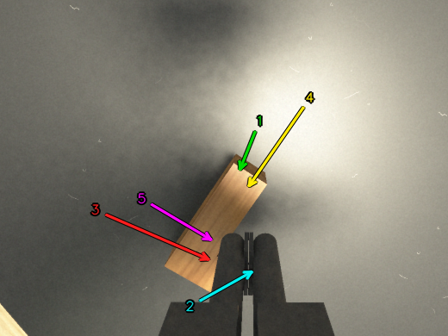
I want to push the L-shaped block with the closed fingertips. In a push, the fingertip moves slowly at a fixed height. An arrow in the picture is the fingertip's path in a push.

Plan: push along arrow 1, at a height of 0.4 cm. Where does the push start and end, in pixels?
From (255, 131) to (240, 168)

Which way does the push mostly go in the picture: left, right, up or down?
down

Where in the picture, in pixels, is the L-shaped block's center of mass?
(218, 228)

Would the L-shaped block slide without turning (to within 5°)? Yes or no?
Yes
